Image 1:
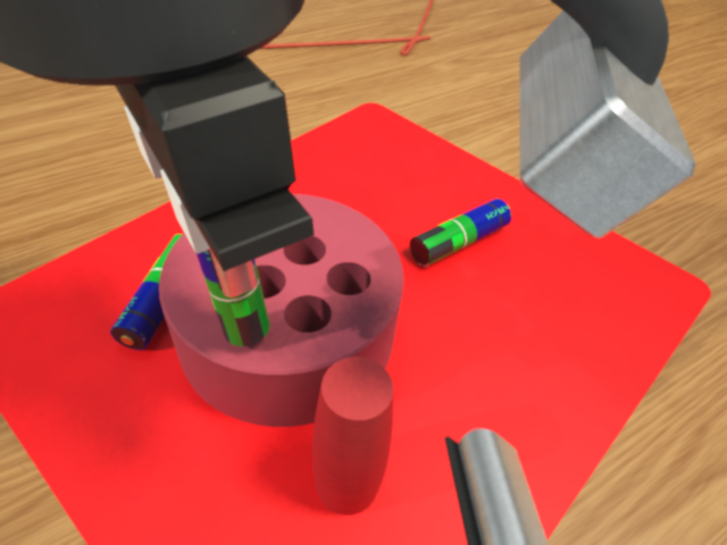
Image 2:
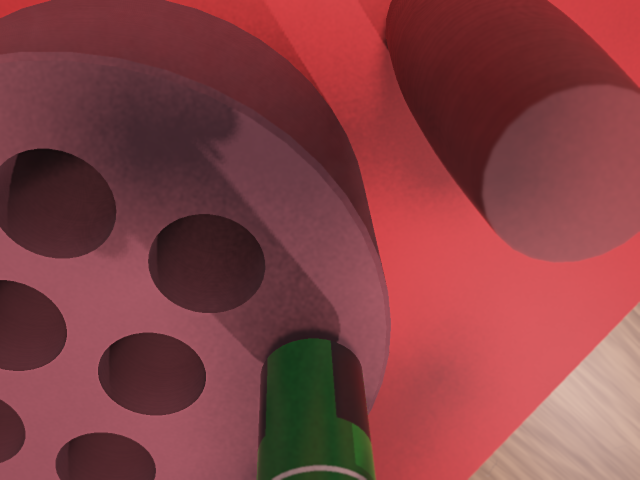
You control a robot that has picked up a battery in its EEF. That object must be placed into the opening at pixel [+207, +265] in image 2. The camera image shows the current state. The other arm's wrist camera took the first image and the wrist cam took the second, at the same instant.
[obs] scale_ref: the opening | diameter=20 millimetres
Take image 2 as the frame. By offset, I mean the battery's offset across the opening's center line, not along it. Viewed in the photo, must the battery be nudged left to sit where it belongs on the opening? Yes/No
Yes
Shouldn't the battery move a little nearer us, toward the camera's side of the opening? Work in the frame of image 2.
Yes
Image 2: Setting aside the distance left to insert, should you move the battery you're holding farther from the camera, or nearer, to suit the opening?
Nearer
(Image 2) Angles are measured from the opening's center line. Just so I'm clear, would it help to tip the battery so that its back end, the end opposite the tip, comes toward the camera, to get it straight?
Yes
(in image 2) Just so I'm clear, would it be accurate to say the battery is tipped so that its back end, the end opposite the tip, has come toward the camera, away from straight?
No
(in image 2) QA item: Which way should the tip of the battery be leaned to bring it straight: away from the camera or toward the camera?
The tip should be leaned 5° away from the camera.
